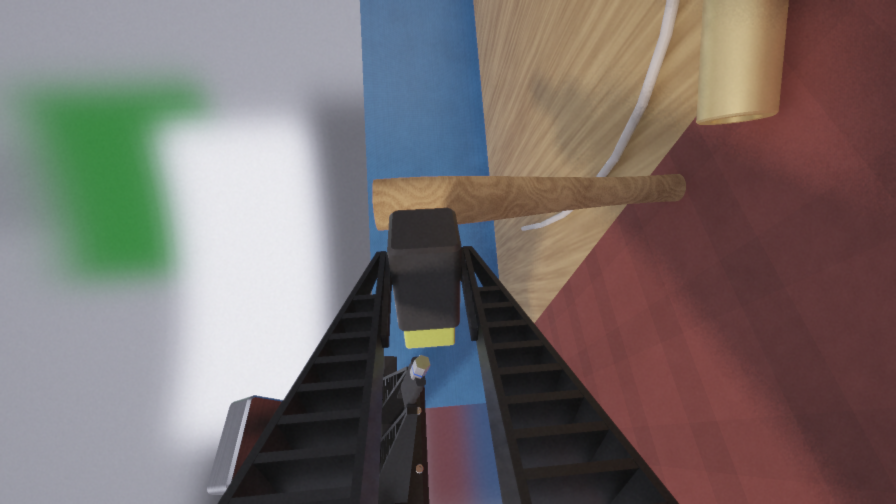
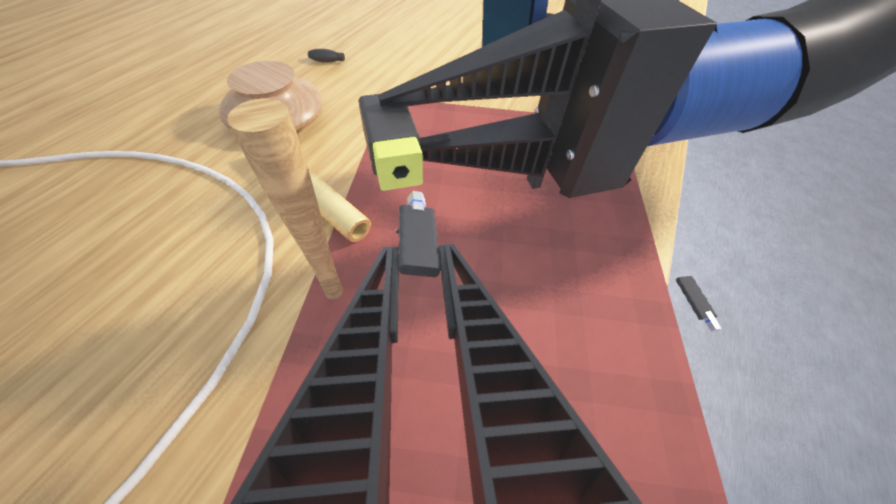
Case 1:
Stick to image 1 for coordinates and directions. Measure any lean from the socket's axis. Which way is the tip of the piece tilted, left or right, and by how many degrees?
Right, 13 degrees
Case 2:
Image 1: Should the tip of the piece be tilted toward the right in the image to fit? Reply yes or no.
no
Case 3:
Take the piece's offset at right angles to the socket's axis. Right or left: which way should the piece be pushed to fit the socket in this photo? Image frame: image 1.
It should be pushed to the right.
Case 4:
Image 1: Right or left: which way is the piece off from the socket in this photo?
It's off to the left.
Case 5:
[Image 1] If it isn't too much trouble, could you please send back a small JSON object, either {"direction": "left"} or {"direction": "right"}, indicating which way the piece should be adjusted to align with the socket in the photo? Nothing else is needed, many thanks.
{"direction": "right"}
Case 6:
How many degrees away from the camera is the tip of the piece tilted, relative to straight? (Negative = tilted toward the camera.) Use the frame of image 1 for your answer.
-11°
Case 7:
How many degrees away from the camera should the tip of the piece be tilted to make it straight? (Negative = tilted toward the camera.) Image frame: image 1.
11°
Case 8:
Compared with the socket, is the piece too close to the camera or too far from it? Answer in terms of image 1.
Too close
